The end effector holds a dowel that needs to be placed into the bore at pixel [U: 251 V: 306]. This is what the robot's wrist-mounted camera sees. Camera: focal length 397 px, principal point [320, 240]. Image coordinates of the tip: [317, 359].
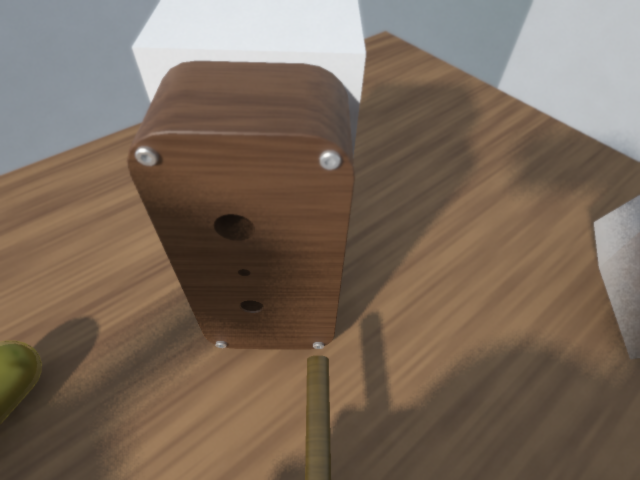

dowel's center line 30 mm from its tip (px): [318, 470]
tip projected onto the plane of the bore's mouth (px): [318, 319]
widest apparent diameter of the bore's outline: 22 px
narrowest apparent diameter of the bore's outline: 11 px
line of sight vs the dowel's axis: 67.9°
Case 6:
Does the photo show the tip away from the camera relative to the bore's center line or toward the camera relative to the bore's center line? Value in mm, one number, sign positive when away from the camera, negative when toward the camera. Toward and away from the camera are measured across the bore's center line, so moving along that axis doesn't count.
6.3
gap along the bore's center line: 13.8 mm
